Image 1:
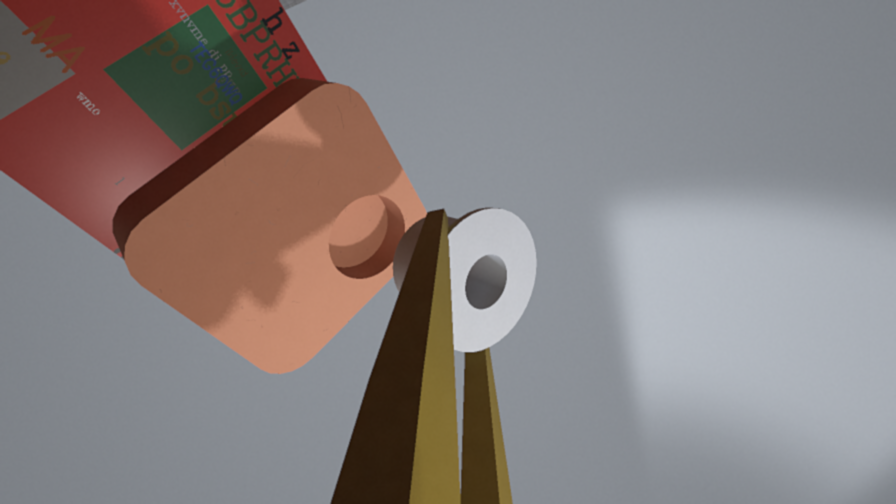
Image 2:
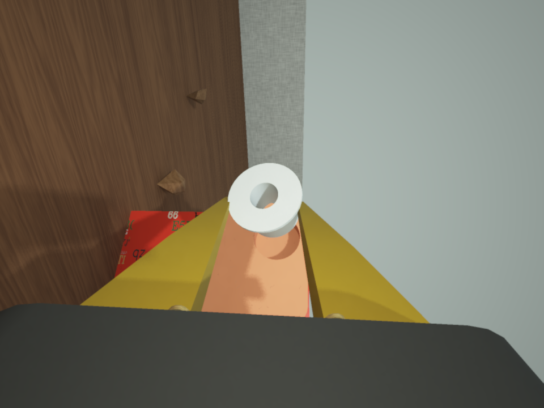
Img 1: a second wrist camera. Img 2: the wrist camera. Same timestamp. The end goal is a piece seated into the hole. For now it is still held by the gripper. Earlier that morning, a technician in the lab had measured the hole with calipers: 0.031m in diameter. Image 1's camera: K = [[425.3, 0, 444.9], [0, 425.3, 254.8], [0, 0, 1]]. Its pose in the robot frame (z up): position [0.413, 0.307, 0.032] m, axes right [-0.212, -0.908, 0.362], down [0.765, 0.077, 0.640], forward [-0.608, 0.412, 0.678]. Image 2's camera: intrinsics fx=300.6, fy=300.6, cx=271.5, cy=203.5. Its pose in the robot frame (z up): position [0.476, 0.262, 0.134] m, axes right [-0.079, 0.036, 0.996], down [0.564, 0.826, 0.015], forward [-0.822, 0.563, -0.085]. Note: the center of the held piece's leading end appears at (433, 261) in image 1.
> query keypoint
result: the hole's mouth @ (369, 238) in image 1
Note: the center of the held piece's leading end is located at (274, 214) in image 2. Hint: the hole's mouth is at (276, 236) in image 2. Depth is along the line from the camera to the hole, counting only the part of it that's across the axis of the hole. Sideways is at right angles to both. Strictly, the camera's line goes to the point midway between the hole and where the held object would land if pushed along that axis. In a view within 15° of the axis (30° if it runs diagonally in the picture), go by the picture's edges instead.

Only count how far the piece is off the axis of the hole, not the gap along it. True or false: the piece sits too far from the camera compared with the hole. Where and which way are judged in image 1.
True
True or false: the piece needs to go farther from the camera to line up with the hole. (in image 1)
False
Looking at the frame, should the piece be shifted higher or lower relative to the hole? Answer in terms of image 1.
Lower
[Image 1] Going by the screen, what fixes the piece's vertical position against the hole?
Bring it lower
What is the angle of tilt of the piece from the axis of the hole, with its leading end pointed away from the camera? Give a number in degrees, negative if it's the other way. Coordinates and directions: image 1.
8
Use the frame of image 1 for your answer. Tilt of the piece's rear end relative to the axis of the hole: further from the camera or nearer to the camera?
nearer
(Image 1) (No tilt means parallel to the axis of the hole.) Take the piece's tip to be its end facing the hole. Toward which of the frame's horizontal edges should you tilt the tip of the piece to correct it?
Toward the top edge
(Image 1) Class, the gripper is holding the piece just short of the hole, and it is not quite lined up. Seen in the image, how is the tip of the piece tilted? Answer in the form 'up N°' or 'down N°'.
down 5°
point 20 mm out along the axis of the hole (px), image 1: (402, 258)
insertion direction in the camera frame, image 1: [-0.65, -0.34, 0.67]
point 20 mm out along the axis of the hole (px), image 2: (274, 226)
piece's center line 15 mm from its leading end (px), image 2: (268, 203)
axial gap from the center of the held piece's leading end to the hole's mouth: 30.9 mm
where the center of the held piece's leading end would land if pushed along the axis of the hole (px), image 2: (277, 230)
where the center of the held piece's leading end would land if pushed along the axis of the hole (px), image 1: (378, 230)
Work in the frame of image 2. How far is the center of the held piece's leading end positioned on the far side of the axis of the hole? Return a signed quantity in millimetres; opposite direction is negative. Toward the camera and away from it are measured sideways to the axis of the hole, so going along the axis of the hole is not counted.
4.0
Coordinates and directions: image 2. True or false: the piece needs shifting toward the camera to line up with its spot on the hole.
True
